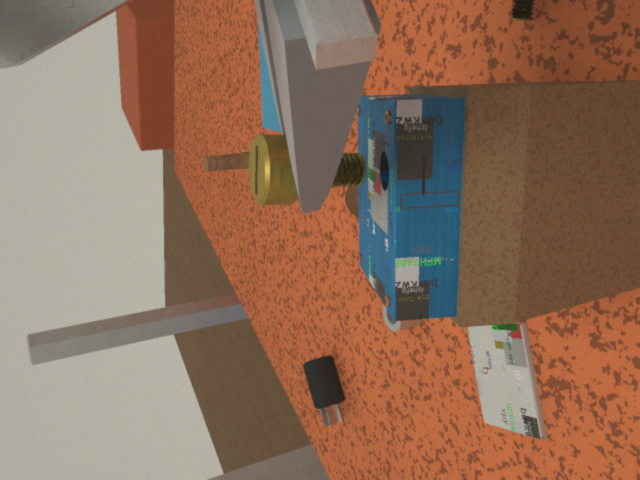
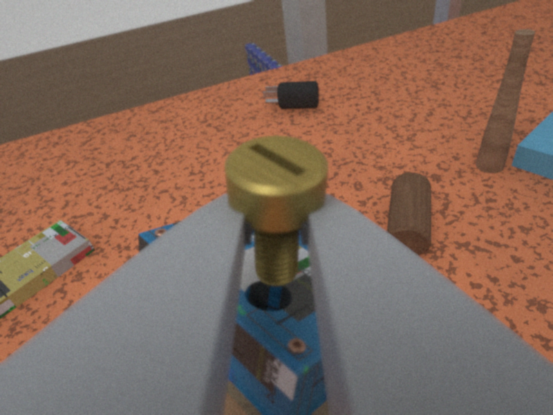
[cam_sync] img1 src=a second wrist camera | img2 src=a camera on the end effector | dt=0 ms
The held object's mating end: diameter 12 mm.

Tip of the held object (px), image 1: (359, 169)
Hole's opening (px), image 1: (384, 171)
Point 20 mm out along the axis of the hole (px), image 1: (326, 174)
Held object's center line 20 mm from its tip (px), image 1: (304, 169)
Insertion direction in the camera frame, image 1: [0.99, -0.06, 0.11]
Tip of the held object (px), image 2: (276, 270)
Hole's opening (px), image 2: (268, 295)
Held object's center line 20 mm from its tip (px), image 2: (276, 215)
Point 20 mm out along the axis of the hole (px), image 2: (277, 235)
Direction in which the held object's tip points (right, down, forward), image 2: [0.00, 0.77, 0.64]
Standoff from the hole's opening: 8.7 mm
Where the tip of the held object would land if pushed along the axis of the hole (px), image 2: (272, 295)
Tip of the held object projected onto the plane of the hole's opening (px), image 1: (383, 168)
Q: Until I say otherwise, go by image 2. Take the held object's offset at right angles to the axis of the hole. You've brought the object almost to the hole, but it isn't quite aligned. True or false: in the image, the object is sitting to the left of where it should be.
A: False
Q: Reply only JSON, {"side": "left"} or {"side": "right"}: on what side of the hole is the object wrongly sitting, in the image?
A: {"side": "right"}
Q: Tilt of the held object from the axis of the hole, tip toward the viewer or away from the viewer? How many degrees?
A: 13.7° away
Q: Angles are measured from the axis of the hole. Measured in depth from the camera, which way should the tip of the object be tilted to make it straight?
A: Toward the camera
